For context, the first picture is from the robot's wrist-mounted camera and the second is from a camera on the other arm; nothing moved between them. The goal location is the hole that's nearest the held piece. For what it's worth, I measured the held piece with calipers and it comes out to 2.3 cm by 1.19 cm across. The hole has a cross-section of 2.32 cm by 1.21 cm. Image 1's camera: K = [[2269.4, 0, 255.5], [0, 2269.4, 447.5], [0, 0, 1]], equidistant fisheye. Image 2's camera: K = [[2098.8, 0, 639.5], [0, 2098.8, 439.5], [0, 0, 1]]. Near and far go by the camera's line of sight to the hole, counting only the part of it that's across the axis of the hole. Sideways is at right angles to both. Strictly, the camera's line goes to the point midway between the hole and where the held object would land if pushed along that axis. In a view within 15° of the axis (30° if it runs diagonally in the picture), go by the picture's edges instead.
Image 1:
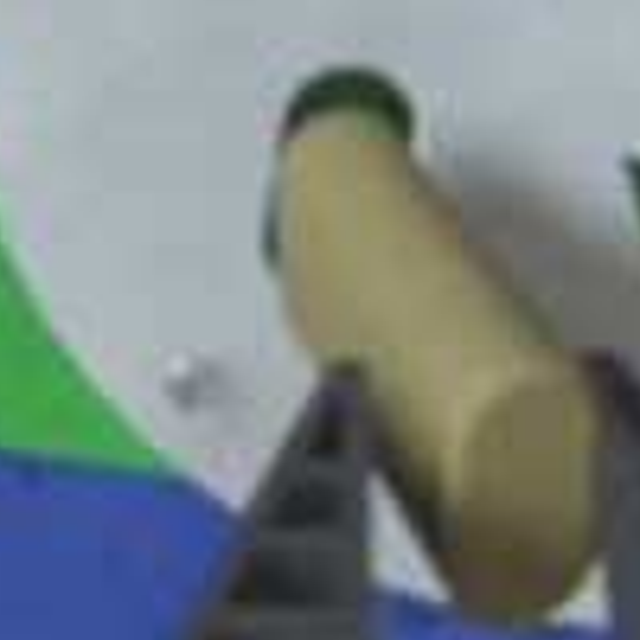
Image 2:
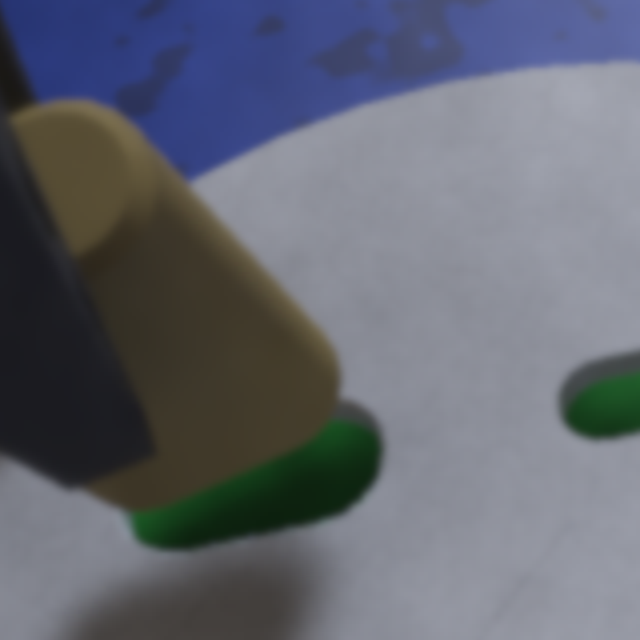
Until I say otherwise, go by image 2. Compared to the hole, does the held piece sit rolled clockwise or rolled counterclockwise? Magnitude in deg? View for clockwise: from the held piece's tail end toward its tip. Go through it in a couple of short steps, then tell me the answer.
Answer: Across its tip, its midline runs from [97, 465] to [325, 363]
Matched to the hole, that would run from [91, 440] to [332, 388]
So it's rolled about 12° counterclockwise
=> counterclockwise, 12°
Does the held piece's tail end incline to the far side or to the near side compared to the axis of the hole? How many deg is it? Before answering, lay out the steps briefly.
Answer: If it were straight, the held piece would be seen about 38° from end-on
It's seen about 23° from end-on
Its tail end leans 38 - 23 = 15° to the near side, so its tip points to the far side
=> near side, 15°
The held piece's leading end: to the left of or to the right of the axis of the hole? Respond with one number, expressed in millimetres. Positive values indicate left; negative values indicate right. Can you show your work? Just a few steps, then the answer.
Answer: Tip at [211, 414], hole at [248, 473]
Gap along the axis ≈ 9.6 mm
Pushed straight in, it lands at [248, 473]
Its miss has a component of 0.3 px left
Scale that way ≈ 11.98 px/mm
Offset = 0.3 / 11.98 = 0.0 mm
=> 0.0
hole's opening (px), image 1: [341, 188]
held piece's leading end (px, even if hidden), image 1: [339, 227]
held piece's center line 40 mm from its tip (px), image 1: [496, 458]
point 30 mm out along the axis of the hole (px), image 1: [335, 325]
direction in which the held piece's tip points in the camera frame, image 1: [-0.25, -0.50, 0.83]
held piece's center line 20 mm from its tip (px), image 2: [125, 347]
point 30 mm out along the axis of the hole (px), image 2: [119, 268]
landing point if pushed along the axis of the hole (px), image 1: [340, 188]
